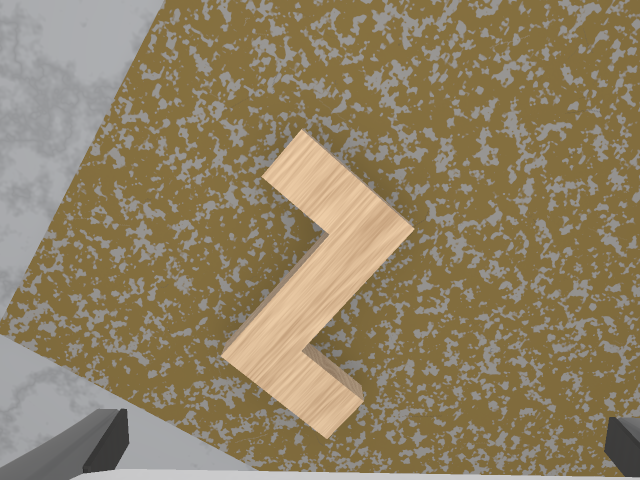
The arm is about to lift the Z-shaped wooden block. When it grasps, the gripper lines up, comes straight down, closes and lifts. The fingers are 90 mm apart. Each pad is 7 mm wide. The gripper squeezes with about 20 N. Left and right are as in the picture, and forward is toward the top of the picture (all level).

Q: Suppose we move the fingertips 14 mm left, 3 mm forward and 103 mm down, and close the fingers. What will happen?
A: The fingers miss it, and close on air.

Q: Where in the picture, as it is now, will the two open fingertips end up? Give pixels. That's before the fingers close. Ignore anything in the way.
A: (181, 262) and (429, 266)
